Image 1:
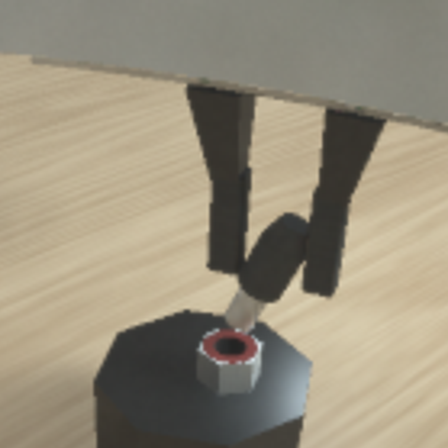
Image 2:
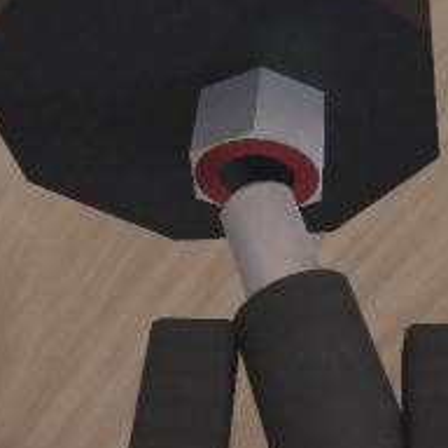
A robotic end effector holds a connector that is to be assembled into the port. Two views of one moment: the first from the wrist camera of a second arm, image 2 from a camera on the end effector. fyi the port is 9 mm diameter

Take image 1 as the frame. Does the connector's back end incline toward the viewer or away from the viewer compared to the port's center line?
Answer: toward
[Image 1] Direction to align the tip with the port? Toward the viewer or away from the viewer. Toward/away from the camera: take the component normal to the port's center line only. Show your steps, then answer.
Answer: Image 1: tip at [236, 323], port at [230, 346]
Image 2: tip at [253, 197], port at [257, 177]
Let g be the gap along the axis, d the offset away from image 1's camera, and s the offset to the right in image 1
s ≈ 1.2 mm
In image 1 it looks 6.3 mm out along the axis: 0.81 g + 0.58 d = 6.3
In image 2 it looks 2.2 mm out along the axis: 0.81 g - 0.54 d - 0.21 s = 2.2
Solving: g = 5.3 mm, d = 3.4 mm
So: toward
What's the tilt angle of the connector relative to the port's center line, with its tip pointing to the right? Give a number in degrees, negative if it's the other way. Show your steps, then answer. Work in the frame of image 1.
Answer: Tip at [236, 323]
30 mm back along its center line: [287, 239]
If it were straight, that would be at [244, 222]
The difference has a component of 43.3 px to the right
At about 4.09 px/mm, that's 43.3 / 4.09 = 10.6 mm
Its back end leans asin(10.6 / 30) = 21° that way, so its tip points to the left
So: -21
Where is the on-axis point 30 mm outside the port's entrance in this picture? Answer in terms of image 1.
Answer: [238, 248]
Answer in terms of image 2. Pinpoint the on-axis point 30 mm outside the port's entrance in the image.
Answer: [228, 436]
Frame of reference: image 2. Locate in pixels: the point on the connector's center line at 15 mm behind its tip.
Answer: [295, 314]
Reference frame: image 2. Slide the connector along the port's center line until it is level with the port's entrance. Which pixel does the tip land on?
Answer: [258, 159]
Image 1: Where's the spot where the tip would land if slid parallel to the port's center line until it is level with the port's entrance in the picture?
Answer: [235, 339]
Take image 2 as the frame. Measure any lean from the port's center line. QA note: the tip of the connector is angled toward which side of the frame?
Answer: Left
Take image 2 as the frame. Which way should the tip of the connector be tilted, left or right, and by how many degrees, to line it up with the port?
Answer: Right, 21 degrees
